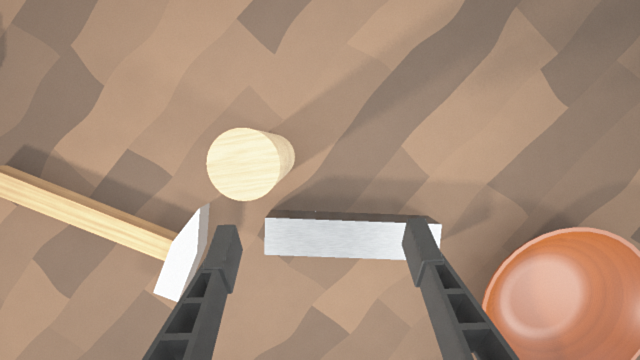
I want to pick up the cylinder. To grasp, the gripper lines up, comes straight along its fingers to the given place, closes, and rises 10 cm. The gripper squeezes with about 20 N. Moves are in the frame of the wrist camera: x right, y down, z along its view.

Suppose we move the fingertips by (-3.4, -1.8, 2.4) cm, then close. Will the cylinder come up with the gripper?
No

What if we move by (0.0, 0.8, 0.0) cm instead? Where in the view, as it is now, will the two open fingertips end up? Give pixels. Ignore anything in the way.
(239, 252) and (403, 247)

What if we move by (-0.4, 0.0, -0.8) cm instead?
(226, 241) and (399, 235)

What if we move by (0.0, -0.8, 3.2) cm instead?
(254, 215) and (388, 210)

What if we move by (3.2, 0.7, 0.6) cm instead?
(301, 248) and (458, 243)
